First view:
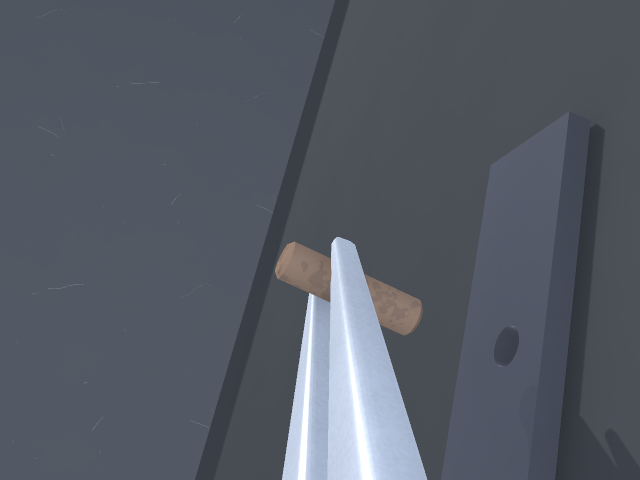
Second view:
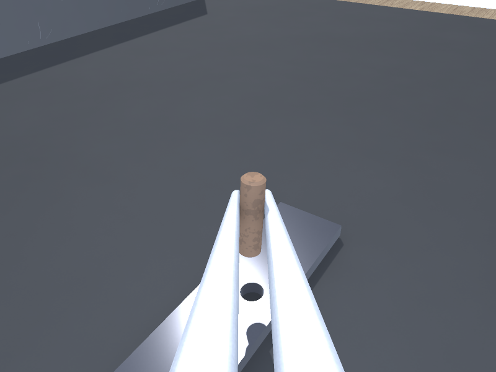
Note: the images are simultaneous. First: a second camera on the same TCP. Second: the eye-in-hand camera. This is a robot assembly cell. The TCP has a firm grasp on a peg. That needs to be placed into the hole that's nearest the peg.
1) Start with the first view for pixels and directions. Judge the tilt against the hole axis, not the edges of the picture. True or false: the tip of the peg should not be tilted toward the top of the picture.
False
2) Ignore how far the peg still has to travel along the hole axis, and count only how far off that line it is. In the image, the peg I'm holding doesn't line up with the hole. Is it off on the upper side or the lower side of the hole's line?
lower
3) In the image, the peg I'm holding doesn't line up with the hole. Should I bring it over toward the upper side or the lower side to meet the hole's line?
upper
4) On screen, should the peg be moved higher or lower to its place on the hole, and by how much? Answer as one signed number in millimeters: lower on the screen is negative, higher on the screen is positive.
+0.8 mm
